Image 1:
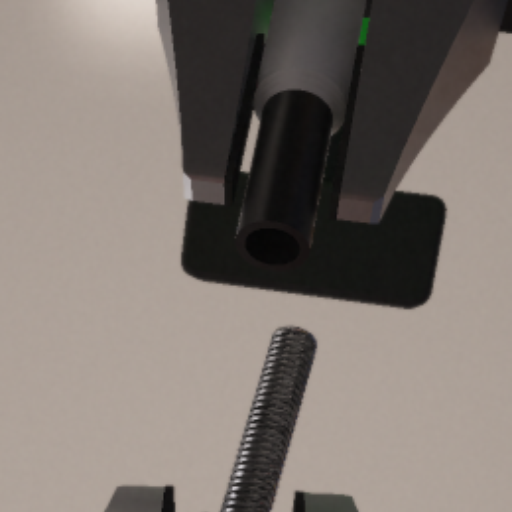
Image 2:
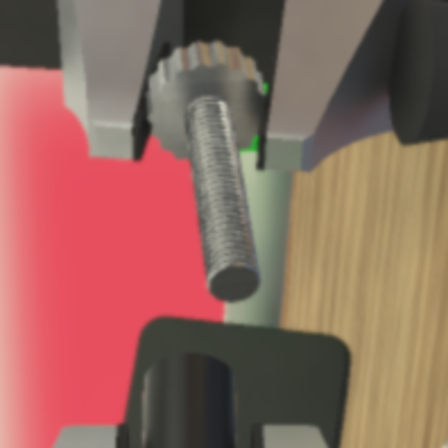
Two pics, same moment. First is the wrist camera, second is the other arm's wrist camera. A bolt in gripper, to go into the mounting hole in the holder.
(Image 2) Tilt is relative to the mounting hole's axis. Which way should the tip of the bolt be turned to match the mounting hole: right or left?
Left
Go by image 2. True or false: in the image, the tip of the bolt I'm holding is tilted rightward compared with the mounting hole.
True
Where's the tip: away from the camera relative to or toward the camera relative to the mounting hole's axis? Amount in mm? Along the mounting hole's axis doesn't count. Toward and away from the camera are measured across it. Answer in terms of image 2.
4 mm toward
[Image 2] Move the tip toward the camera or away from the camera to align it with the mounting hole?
away
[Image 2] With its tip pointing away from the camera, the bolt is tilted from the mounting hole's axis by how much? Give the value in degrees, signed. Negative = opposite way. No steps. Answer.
0
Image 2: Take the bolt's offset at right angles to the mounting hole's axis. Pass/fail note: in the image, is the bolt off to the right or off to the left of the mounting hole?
Off to the right
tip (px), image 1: (295, 339)
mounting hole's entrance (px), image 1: (272, 247)
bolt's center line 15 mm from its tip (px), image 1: (265, 442)
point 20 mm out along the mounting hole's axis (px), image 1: (245, 384)
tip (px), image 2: (234, 284)
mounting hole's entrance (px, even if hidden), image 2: (190, 382)
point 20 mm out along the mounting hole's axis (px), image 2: (190, 247)
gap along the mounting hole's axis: 10 mm
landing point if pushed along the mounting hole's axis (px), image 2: (236, 357)
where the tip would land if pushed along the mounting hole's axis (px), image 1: (307, 271)
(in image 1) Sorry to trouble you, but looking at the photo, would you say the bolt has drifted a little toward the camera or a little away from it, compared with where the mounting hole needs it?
away
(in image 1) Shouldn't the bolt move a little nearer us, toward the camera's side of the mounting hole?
Yes
